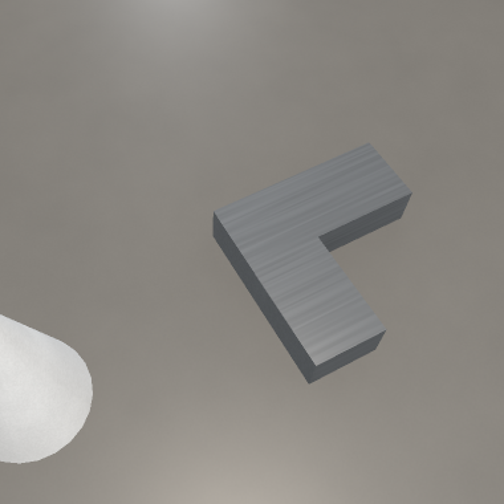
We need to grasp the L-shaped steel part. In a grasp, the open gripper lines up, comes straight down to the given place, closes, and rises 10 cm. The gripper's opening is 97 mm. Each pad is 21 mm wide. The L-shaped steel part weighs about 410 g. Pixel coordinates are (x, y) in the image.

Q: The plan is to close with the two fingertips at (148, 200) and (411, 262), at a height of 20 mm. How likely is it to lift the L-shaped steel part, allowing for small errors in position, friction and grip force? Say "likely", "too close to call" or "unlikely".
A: unlikely
